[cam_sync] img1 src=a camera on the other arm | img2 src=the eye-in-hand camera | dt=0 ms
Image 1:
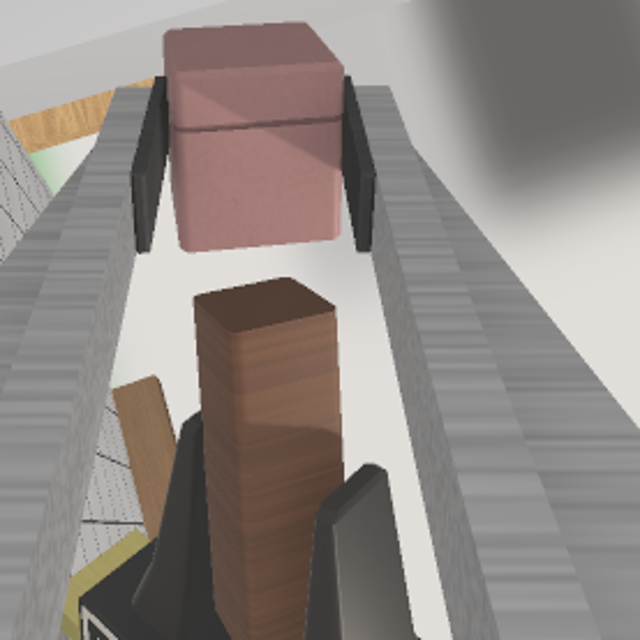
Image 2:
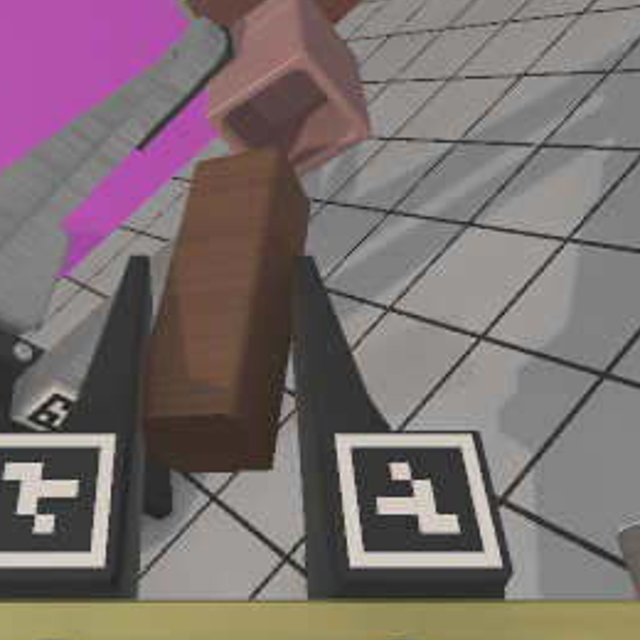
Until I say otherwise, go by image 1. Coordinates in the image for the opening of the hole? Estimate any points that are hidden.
(250, 210)
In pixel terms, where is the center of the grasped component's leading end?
(262, 302)
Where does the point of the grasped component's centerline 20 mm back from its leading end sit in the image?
(270, 441)
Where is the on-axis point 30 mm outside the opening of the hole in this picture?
(254, 388)
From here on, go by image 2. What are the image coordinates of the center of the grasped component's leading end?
(253, 186)
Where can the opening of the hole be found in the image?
(289, 127)
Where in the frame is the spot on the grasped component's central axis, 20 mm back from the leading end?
(234, 283)
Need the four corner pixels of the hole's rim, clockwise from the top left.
(221, 121), (301, 69), (356, 133), (278, 180)
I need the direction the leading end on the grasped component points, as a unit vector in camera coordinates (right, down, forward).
[0.18, -0.78, 0.61]
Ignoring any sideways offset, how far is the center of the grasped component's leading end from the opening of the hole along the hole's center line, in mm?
10.0 mm
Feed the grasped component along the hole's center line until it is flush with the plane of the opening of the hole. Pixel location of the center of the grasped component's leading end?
(252, 149)
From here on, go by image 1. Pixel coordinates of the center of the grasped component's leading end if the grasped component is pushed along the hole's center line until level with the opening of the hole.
(261, 236)
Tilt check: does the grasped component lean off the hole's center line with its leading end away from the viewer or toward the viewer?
away
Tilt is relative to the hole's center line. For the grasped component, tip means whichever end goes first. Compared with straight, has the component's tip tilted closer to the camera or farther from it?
Farther from the camera.
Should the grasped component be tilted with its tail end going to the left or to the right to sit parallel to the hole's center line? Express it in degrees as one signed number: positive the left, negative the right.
2
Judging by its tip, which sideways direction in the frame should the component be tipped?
Right
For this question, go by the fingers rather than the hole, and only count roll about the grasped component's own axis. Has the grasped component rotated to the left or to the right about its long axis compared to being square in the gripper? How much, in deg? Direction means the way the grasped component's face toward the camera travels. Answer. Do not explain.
25° left
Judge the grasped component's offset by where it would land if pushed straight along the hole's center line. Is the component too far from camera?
No
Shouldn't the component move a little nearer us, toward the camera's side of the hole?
No
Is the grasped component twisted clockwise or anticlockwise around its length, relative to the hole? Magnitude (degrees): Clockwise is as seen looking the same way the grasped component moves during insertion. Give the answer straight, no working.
15° clockwise
